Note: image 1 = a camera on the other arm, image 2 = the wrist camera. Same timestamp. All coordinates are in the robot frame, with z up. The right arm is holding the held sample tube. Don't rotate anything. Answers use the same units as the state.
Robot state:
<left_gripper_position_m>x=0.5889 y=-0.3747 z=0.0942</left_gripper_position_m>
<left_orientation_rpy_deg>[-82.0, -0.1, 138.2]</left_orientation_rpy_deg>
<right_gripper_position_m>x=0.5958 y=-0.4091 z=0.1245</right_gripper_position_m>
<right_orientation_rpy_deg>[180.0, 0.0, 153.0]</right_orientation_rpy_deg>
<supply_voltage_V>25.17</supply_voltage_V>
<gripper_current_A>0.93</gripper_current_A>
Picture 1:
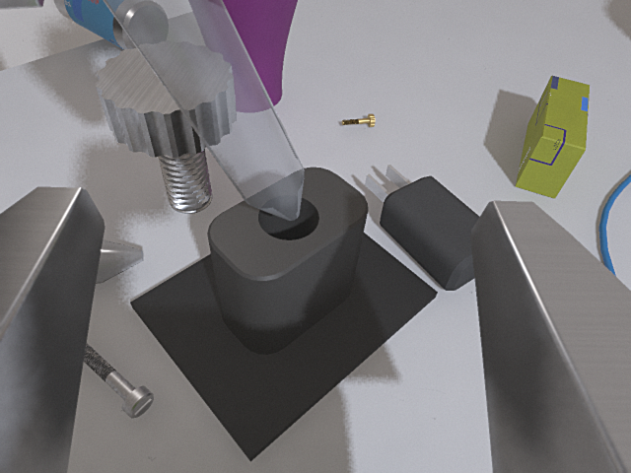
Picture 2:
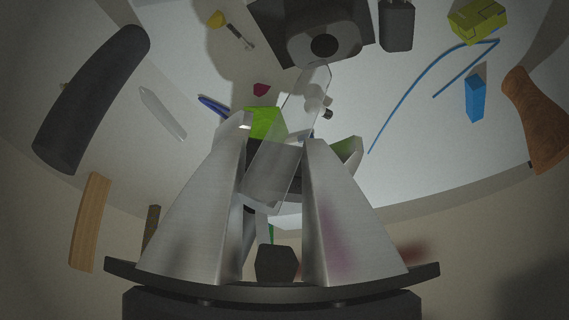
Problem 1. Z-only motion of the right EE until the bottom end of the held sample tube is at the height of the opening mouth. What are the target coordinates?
x=0.5958 y=-0.4091 z=0.1155
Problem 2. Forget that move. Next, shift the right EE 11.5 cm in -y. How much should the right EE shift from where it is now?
x=0.0000 y=-0.1150 z=0.0000
